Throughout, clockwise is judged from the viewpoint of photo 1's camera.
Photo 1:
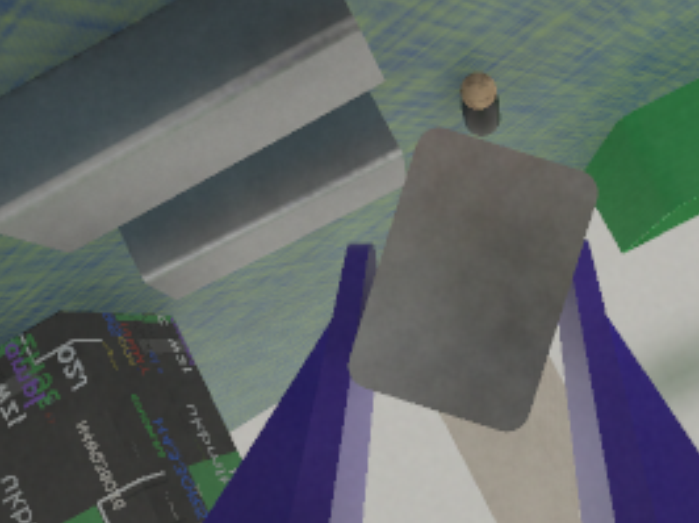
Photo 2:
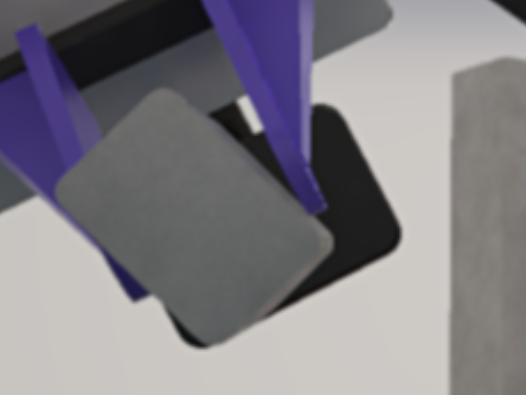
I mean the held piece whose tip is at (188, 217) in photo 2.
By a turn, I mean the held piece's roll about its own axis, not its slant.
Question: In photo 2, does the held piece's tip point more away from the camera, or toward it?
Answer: Toward

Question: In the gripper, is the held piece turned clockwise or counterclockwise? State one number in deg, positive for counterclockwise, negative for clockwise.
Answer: -18
